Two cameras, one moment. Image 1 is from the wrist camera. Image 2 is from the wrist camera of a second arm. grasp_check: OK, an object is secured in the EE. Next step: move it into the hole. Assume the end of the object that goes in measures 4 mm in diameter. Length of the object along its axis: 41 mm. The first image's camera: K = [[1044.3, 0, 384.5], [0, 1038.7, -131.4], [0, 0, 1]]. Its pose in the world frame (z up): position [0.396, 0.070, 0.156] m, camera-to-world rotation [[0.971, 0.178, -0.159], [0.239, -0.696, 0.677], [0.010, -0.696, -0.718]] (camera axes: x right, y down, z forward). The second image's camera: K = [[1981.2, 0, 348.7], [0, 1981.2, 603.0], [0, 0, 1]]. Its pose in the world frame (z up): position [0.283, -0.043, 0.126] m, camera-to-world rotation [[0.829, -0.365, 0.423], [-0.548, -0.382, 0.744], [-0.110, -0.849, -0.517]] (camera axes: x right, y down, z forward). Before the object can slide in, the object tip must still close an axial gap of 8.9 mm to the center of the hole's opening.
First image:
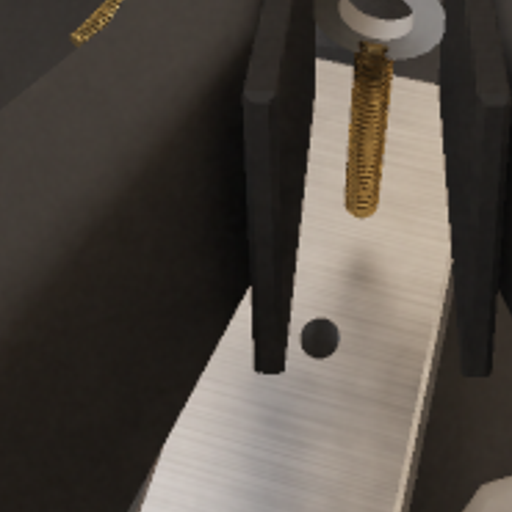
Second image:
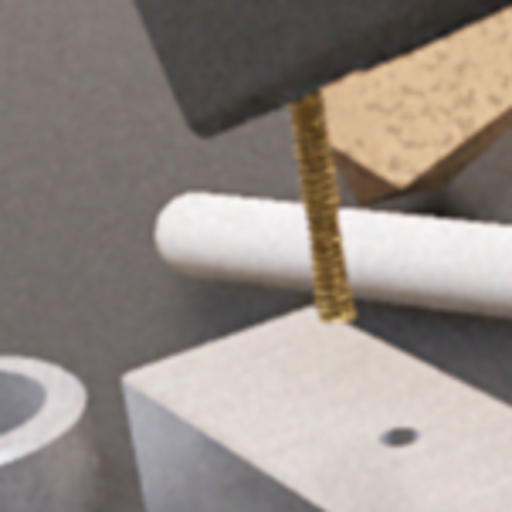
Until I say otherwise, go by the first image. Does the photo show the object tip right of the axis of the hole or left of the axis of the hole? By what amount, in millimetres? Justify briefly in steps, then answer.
Tip at (361, 203), hole at (319, 338)
Gap along the axis ≈ 8.9 mm
Pushed straight in, it lands at (361, 238)
Its miss has a component of 46.7 px right
Scale that way ≈ 8.64 px/mm
Offset = 46.7 / 8.64 = 5.4 mm
Answer: 5.4 mm right
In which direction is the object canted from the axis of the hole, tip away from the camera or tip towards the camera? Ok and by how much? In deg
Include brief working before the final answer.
Tip at (361, 203)
30 mm back along its center line: (376, 36)
If it were straight, that would be at (359, 55)
The difference has a component of 18.6 px away from the camera
At about 8.86 px/mm, that's 18.6 / 8.86 = 2.1 mm
Its tail end leans asin(2.1 / 30) = 4° that way, so its tip points towards the camera
Answer: 4 degrees towards
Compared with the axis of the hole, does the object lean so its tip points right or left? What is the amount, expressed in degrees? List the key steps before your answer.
Tip at (361, 203)
30 mm back along its center line: (376, 36)
If it were straight, that would be at (359, 55)
The difference has a component of 18.7 px right
At about 10.64 px/mm, that's 18.7 / 10.64 = 1.8 mm
Its tail end leans asin(1.8 / 30) = 3° that way, so its tip points left
Answer: 3 degrees left
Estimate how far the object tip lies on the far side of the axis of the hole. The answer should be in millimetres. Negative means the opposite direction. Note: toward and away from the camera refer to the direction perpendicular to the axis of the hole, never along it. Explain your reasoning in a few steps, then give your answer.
The first image: tip at (361, 203), hole at (319, 338)
The second image: tip at (336, 318), hole at (399, 437)
Let g be the gap along the axis, d the offset away from the first image's camera, and s the offset to the right in the first image
s ≈ 5.4 mm
In the first image it looks 13.3 mm out along the axis: 0.34 g + 0.94 d - 0.06 s = 13.3
In the second image it looks 13.0 mm out along the axis: 0.89 g + 0.29 d + 0.34 s = 13.0
Solving: g = 8.9 mm, d = 11.3 mm
Answer: 11.3
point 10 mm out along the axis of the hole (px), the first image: (316, 303)
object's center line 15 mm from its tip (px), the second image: (317, 178)
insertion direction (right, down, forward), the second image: [0.11, 0.85, 0.52]
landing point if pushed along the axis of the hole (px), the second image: (345, 395)
